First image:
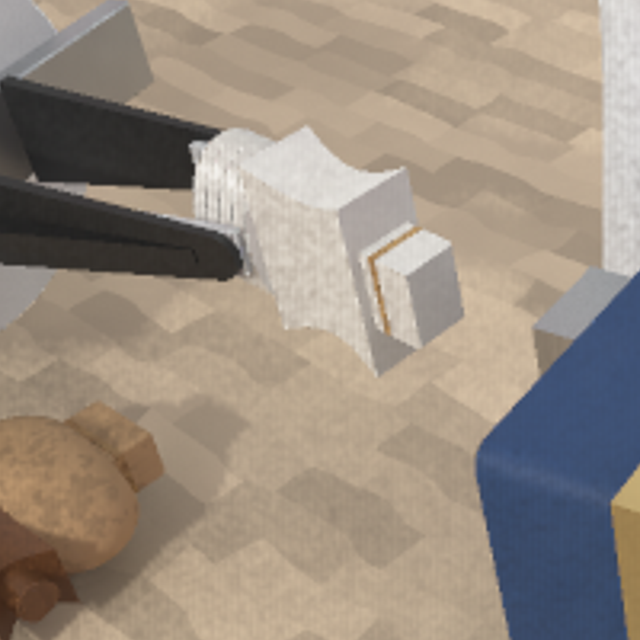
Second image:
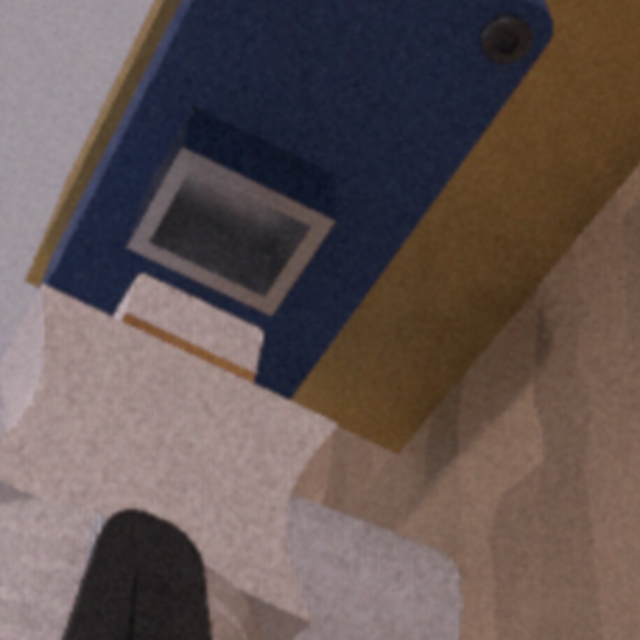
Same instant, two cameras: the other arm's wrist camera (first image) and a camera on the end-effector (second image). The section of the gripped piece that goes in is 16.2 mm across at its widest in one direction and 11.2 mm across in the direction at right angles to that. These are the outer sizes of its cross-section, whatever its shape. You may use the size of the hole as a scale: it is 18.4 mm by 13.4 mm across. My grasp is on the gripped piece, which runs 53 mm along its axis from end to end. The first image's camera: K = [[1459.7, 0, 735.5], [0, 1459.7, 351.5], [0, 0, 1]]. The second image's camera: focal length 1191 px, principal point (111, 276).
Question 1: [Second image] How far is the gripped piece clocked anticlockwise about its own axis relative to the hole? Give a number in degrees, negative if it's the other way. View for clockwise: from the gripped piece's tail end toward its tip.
0

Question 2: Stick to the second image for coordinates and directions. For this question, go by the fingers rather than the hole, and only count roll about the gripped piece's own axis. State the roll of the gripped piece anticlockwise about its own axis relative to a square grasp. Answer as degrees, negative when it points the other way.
0

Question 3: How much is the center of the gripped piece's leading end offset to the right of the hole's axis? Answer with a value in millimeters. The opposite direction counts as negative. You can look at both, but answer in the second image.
-4

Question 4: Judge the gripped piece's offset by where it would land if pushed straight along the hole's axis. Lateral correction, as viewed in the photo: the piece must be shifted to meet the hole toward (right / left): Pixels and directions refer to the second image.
Right

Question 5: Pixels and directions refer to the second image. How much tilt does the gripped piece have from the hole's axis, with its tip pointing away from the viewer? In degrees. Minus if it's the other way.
-9

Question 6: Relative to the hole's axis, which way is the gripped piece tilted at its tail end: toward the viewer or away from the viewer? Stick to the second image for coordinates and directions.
Away

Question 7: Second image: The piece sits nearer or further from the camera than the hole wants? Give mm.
Nearer, 2 mm.

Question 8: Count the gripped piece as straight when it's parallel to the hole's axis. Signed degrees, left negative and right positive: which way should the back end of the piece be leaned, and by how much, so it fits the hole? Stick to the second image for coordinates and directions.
+3°

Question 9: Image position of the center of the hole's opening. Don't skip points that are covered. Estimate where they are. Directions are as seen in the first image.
(570, 351)

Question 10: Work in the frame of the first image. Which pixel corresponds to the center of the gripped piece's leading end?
(436, 296)

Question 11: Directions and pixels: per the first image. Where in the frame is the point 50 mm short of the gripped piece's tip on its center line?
(247, 206)

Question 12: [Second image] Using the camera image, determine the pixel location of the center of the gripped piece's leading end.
(183, 328)

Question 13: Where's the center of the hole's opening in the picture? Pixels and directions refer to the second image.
(228, 234)

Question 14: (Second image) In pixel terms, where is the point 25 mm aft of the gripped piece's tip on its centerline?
(136, 492)

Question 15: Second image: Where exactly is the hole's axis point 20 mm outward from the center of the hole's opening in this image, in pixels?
(214, 317)

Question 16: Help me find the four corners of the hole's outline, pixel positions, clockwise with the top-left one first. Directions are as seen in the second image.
(190, 168), (311, 226), (264, 297), (148, 242)

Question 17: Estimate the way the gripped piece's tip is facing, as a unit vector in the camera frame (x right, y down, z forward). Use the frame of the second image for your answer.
[0.24, -0.65, 0.72]

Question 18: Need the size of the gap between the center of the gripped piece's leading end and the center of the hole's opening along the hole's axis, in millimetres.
26 mm

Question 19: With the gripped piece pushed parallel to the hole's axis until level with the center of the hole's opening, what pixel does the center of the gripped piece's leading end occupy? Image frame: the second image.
(205, 218)

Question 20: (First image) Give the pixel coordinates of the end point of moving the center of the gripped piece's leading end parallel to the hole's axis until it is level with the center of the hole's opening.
(565, 335)

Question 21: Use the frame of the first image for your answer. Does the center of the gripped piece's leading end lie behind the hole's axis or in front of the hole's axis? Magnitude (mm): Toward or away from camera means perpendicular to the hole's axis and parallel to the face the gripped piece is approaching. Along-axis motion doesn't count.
In front, 3 mm

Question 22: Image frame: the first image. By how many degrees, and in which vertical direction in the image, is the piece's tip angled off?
7° down

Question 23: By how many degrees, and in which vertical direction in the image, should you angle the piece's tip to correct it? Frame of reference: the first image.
7° up
